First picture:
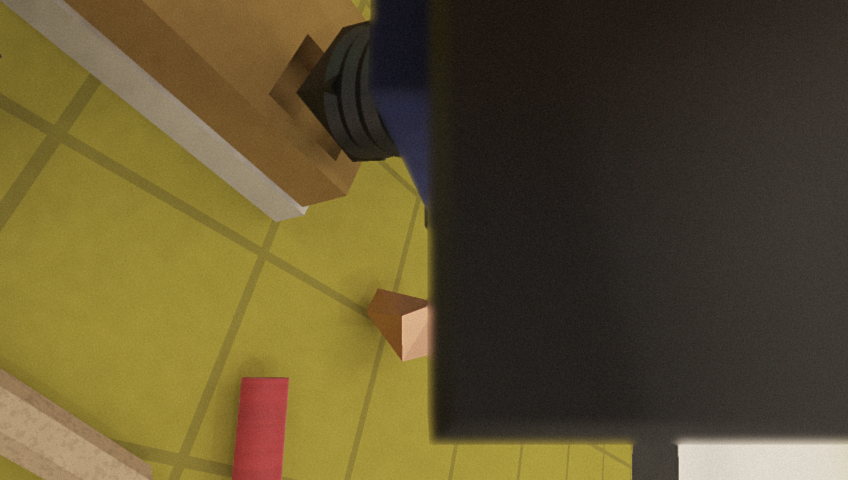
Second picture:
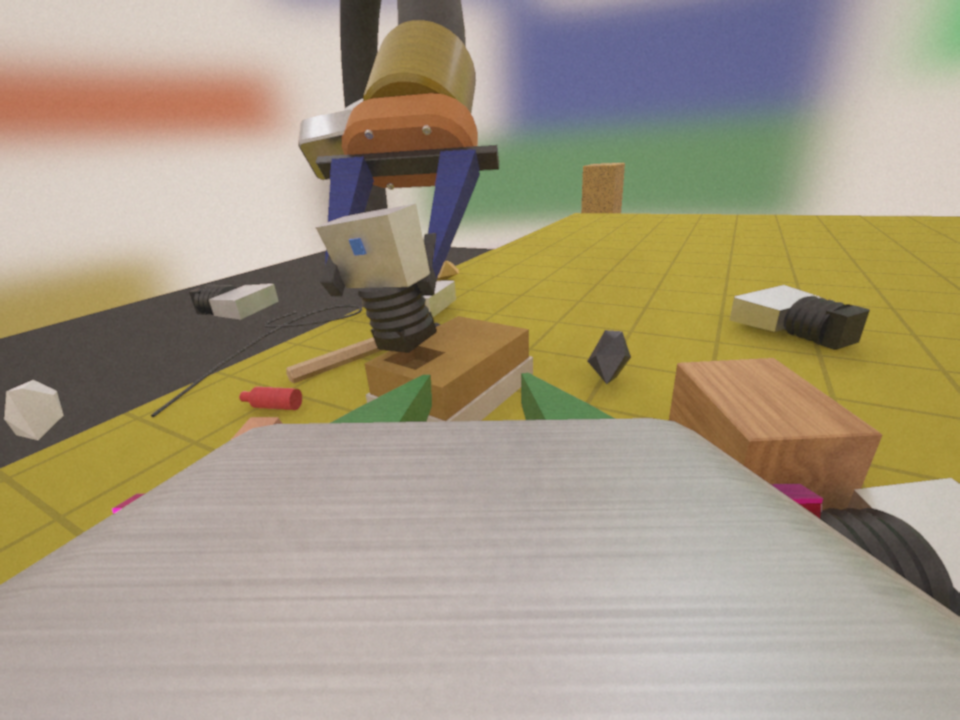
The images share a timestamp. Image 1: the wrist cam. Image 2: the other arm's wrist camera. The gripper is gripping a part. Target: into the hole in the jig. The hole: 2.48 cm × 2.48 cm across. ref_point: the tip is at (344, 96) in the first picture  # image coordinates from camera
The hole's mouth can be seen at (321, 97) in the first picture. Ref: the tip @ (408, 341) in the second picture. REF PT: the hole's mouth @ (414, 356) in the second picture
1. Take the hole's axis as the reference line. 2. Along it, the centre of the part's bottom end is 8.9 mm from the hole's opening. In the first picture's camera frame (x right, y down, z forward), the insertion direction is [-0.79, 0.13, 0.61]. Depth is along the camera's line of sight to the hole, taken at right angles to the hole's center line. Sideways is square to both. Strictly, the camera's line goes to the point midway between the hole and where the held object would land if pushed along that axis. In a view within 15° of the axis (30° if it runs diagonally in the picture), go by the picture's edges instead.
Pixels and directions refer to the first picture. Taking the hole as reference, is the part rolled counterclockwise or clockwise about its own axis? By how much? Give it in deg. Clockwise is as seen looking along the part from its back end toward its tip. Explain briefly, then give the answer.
Across its tip, its midline runs from (318, 60) to (367, 128)
Matched to the hole, that would run from (318, 61) to (367, 128)
So it's rolled about 0°
=> 0°
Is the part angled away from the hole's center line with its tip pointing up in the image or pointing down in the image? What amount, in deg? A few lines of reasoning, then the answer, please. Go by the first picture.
Tip at (344, 96)
10 mm back along its center line: (373, 92)
If it were straight, that would be at (372, 84)
The difference has a component of 7.5 px down in the image
At about 4.22 px/mm, that's 7.5 / 4.22 = 1.8 mm
Its back end leans asin(1.8 / 10) = 10° that way, so its tip points up in the image
=> up, 10°
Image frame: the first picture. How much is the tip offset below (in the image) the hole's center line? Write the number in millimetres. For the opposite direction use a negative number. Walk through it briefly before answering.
Tip at (344, 96), hole at (321, 97)
Gap along the axis ≈ 8.9 mm
Pushed straight in, it lands at (321, 106)
Its miss has a component of 7.7 px down in the image
Scale that way ≈ 3.88 px/mm
Offset = 7.7 / 3.88 = 2.0 mm
=> 2.0
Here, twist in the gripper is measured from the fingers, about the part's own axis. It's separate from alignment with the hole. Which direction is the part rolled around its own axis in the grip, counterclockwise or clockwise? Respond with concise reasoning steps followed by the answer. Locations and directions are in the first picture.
Across its tip, its midline runs from (318, 60) to (367, 128)
Square in the fingers, that would run from (311, 77) to (373, 112)
So it's rolled about 26° clockwise
=> clockwise
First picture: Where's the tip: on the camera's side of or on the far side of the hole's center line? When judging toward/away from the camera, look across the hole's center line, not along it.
camera's side
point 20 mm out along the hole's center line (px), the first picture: (375, 73)
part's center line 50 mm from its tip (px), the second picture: (376, 252)
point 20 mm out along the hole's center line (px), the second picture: (409, 322)
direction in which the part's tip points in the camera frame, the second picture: [0.24, 0.86, 0.44]
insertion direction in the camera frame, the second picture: [0.06, 0.90, 0.43]
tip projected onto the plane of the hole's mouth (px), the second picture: (410, 356)
